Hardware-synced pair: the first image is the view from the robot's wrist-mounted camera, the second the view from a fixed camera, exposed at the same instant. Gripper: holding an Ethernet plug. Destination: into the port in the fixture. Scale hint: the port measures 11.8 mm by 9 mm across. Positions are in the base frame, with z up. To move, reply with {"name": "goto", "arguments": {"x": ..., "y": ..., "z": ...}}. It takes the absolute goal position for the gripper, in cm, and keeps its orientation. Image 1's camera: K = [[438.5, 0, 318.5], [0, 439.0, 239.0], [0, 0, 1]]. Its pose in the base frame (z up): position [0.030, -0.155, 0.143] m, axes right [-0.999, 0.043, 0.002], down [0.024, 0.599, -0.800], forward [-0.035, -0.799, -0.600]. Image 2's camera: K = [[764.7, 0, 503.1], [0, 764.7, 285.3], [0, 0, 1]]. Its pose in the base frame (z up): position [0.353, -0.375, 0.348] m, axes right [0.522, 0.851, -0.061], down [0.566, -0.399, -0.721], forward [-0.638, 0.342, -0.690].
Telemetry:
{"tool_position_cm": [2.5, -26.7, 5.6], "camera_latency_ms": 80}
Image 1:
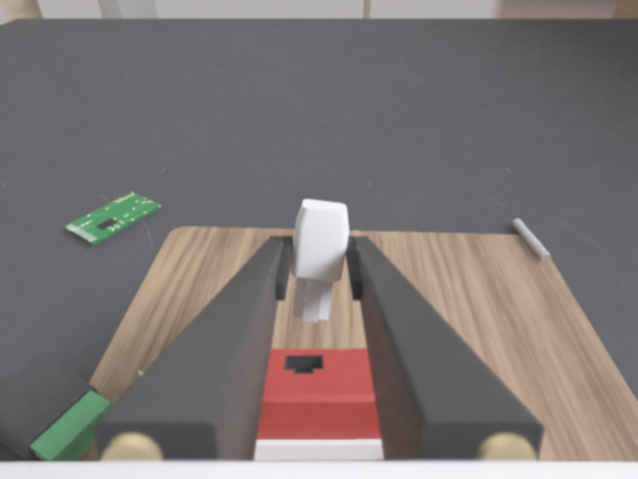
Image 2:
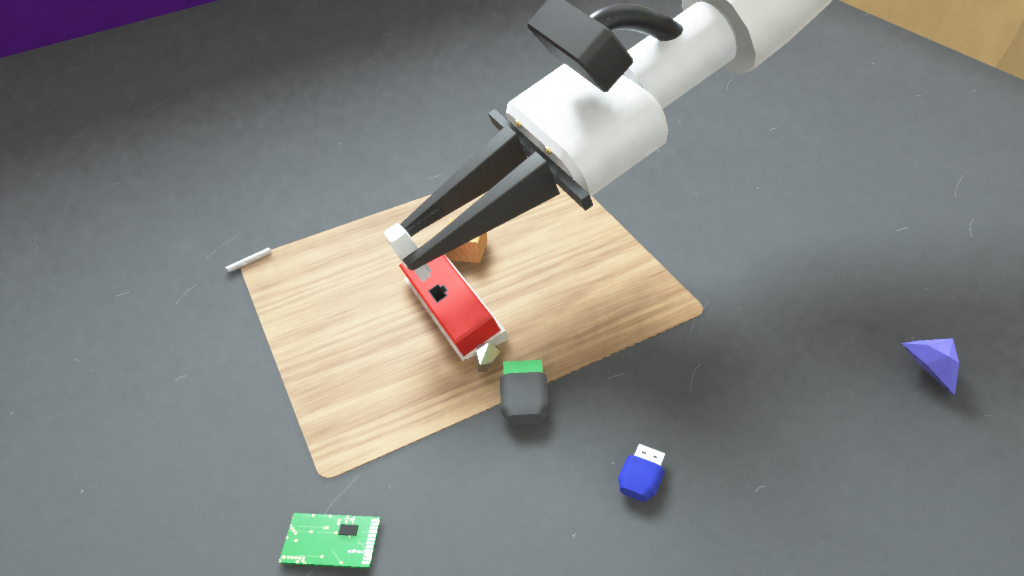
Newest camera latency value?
80 ms
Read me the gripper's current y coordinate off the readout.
-26.7
